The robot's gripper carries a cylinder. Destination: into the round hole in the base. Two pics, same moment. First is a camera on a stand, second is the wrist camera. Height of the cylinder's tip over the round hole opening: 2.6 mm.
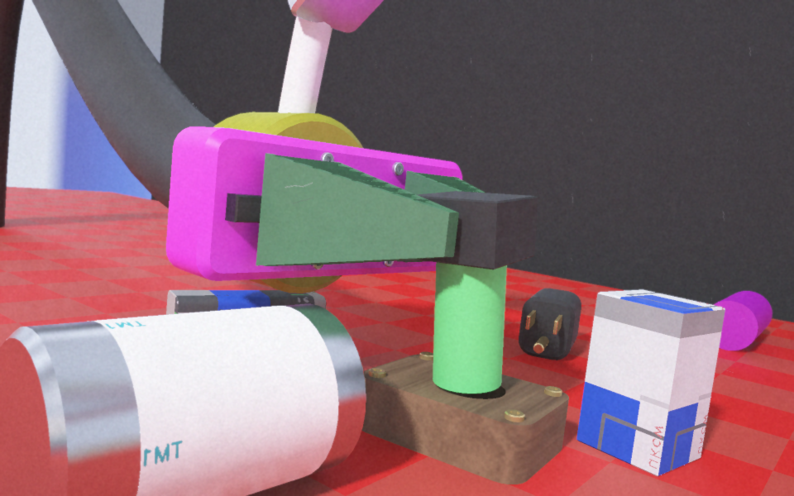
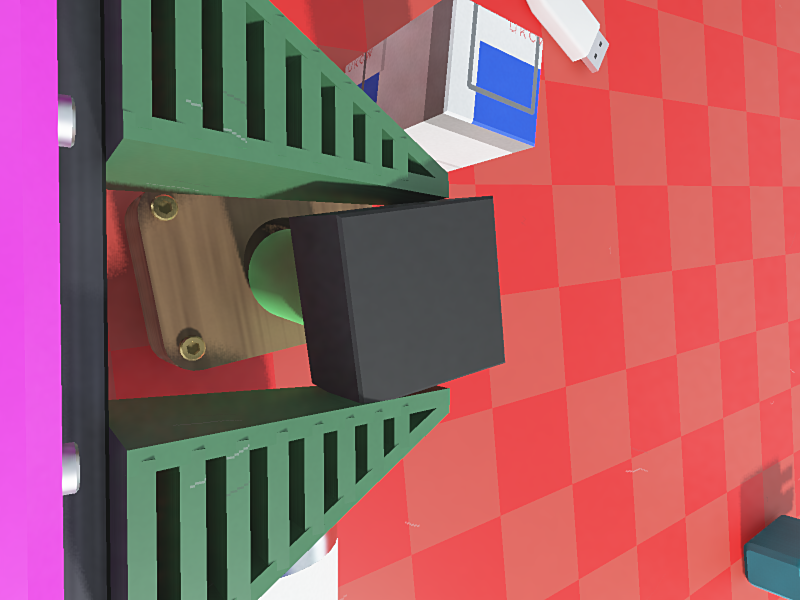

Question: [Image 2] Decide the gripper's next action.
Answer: Tilt the cylinder's back end 5° toward the top of the picture and 2° away from the viewer, pivoting on its tip. Move the cylinder 3 mm toward the top of the picture. Then guide it straight in.
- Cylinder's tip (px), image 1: (466, 380)
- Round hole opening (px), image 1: (471, 386)
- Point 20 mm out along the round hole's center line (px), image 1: (478, 325)
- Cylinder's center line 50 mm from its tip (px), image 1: (472, 221)
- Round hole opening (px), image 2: (287, 262)
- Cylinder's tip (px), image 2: (292, 273)
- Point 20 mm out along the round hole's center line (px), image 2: (324, 258)
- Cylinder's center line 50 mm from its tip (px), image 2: (404, 292)
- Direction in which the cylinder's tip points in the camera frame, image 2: [-0.53, -0.10, 0.84]
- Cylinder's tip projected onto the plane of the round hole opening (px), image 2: (287, 274)
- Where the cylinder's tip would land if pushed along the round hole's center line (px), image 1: (465, 388)

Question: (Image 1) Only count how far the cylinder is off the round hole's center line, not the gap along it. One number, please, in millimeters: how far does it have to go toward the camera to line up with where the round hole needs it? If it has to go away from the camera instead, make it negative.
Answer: -2 mm

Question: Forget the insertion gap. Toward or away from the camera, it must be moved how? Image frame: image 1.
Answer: Away from the camera

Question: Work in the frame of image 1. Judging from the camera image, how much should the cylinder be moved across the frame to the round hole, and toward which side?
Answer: 2 mm toward the right

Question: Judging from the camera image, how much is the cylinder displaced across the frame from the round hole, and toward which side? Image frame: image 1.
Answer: 2 mm toward the left
